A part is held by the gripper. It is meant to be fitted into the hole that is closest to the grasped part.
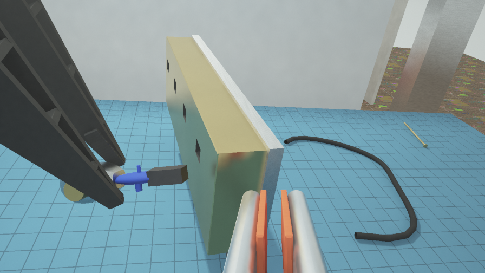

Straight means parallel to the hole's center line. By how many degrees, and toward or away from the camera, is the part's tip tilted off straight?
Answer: 27 degrees, toward the camera.
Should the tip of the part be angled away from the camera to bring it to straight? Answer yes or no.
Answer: yes
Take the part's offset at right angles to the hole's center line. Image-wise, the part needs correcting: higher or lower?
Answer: Higher
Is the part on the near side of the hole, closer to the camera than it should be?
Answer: Yes
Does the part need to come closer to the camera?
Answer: No.
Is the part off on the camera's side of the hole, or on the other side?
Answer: the camera's side
